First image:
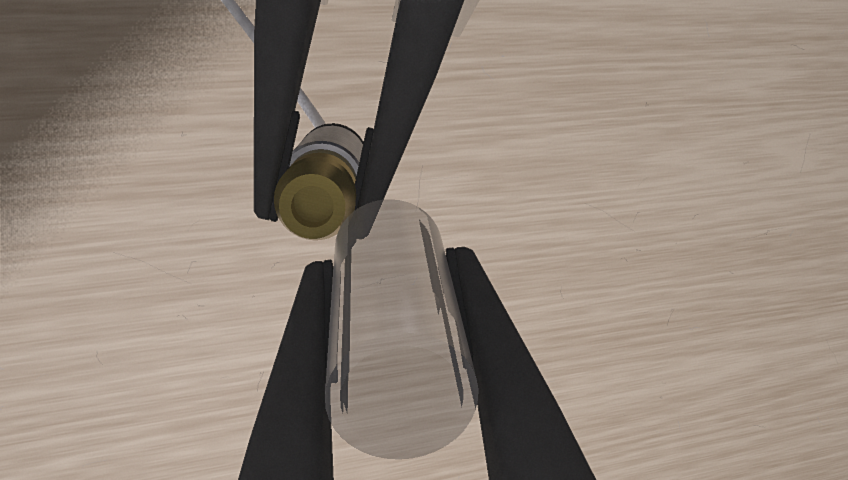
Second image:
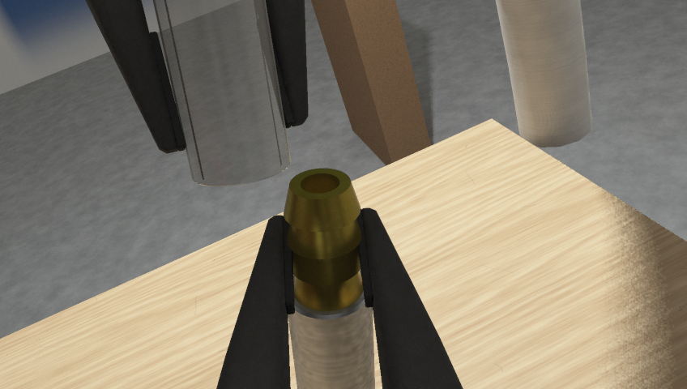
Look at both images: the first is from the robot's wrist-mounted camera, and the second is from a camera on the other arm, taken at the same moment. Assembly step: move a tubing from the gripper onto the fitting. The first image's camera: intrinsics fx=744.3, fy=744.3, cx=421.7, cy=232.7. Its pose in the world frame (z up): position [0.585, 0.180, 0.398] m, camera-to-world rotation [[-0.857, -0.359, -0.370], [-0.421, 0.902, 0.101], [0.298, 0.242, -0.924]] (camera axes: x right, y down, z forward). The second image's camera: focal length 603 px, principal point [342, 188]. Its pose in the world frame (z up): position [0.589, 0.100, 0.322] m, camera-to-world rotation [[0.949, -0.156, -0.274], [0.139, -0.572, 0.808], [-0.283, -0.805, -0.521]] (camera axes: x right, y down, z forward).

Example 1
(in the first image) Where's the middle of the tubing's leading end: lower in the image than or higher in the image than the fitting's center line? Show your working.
Leading end at [388, 248], fitting at [312, 206]
Gap along the axis ≈ 2.1 mm
Pushed straight on, it lands at [388, 246]
Its miss has a component of 40.3 px down in the image
Scale that way ≈ 5.12 px/mm
Offset = 40.3 / 5.12 = 7.9 mm
Answer: lower
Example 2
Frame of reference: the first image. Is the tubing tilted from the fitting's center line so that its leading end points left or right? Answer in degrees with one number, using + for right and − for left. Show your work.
Leading end at [388, 248]
30 mm back along its center line: [396, 332]
If it were straight, that would be at [393, 296]
The difference has a component of 2.9 px right
At about 6.58 px/mm, that's 2.9 / 6.58 = 0.4 mm
Its rear end leans asin(0.4 / 30) = 1° that way, so its leading end points left
Answer: -1
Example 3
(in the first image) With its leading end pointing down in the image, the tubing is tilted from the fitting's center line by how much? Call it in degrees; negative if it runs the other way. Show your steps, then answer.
Leading end at [388, 248]
30 mm back along its center line: [396, 332]
If it were straight, that would be at [393, 296]
The difference has a component of 37.2 px down in the image
At about 6.26 px/mm, that's 37.2 / 6.26 = 5.9 mm
Its rear end leans asin(5.9 / 30) = 11° that way, so its leading end points up in the image
Answer: -11
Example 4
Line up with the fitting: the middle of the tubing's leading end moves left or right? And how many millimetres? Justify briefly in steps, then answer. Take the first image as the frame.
Leading end at [388, 248], fitting at [312, 206]
Gap along the axis ≈ 2.1 mm
Pushed straight on, it lands at [388, 246]
Its miss has a component of 75.3 px right
Scale that way ≈ 5.26 px/mm
Offset = 75.3 / 5.26 = 14.3 mm
Answer: 14.3 mm left
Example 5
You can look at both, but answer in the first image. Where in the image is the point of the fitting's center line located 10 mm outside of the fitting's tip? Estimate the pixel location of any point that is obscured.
[308, 217]
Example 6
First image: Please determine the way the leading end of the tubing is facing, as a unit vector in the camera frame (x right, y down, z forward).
[-0.08, -0.41, 0.91]
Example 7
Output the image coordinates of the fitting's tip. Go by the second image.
[319, 183]
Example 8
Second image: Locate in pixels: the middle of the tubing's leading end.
[242, 169]
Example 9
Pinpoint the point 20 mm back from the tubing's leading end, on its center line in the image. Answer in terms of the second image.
[223, 72]
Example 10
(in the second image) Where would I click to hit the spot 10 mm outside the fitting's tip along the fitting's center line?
[316, 138]
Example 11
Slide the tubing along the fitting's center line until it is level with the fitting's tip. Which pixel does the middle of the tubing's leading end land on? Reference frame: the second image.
[243, 178]
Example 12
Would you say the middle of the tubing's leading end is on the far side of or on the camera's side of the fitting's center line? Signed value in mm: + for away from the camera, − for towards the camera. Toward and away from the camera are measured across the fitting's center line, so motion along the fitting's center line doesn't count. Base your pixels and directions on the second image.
5.6
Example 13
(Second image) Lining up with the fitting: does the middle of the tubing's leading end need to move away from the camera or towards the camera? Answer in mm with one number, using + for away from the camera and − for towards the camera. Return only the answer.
-5.6
